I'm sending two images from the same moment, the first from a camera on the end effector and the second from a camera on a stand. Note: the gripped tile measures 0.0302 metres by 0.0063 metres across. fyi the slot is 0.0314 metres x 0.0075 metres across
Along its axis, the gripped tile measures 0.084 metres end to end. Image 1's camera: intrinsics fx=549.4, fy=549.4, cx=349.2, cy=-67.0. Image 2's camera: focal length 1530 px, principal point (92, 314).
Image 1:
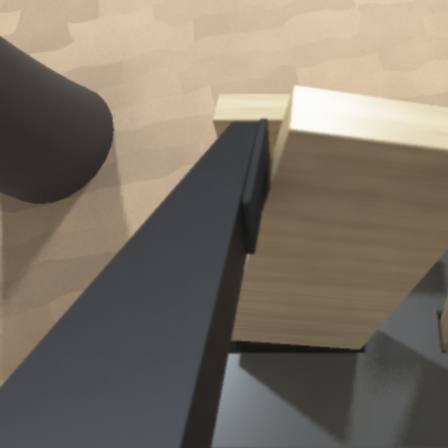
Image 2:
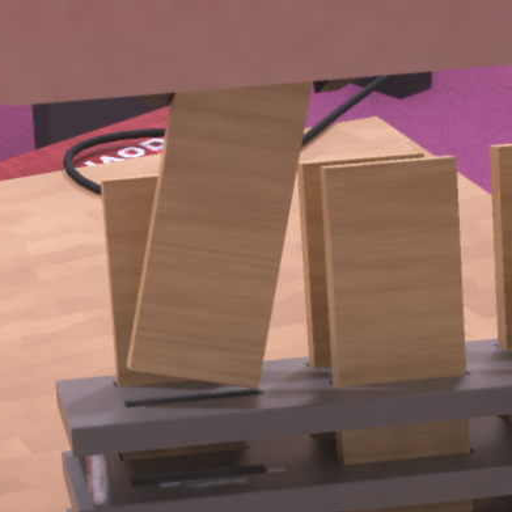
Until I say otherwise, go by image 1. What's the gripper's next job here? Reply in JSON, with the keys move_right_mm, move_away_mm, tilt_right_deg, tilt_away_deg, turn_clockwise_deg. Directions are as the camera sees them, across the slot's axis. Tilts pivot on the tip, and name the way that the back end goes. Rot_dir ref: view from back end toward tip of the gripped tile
{"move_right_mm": 0.1, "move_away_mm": 0.5, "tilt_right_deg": -13, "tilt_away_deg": 5, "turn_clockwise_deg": 0}
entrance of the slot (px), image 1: (294, 331)
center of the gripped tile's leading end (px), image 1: (293, 327)
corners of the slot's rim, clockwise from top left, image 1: (228, 312), (363, 312), (364, 351), (223, 351)
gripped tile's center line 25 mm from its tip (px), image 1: (316, 287)
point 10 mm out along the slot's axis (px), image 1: (292, 316)
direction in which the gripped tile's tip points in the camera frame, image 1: [-0.24, 0.75, 0.62]
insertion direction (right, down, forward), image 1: [0.00, 0.78, 0.63]
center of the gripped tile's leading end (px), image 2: (192, 377)
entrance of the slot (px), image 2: (193, 397)
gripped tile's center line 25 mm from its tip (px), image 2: (210, 271)
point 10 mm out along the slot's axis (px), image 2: (190, 355)
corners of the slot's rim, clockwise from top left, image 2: (124, 400), (256, 388), (263, 394), (127, 407)
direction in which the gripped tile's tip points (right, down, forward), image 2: [-0.16, 0.98, 0.13]
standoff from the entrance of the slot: 4.8 mm
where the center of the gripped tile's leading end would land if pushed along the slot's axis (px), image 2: (193, 397)
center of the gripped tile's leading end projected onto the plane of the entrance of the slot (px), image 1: (294, 334)

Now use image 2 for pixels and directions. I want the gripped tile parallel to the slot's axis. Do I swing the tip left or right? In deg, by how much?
14° right

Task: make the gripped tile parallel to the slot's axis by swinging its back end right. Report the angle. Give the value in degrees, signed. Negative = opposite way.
-14

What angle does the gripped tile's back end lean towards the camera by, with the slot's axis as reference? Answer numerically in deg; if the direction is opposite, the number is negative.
-1

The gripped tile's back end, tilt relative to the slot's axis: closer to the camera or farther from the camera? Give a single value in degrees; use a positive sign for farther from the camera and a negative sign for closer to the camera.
1
